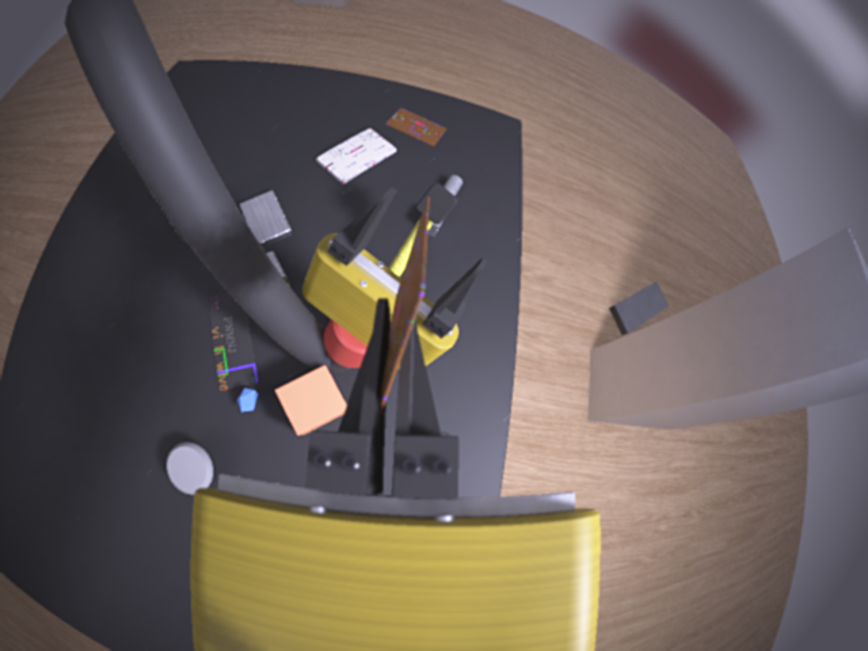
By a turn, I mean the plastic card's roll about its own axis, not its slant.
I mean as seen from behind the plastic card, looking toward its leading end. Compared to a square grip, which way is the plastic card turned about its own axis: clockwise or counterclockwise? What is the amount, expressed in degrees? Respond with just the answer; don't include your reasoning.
19° clockwise
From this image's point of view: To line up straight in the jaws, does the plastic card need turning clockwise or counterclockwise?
Counterclockwise
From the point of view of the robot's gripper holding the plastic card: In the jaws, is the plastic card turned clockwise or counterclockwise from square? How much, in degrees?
19° clockwise
